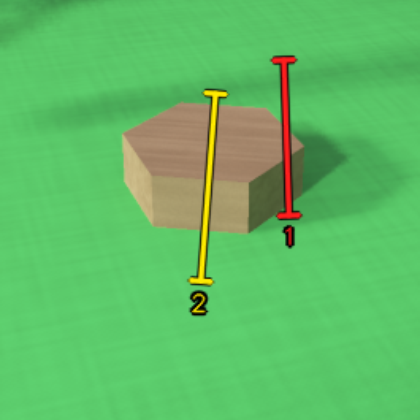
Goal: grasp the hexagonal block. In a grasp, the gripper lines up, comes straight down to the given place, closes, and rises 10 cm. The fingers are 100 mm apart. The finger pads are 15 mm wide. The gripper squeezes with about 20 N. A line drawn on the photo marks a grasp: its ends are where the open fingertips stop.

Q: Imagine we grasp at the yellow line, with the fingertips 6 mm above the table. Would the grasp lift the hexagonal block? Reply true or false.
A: true
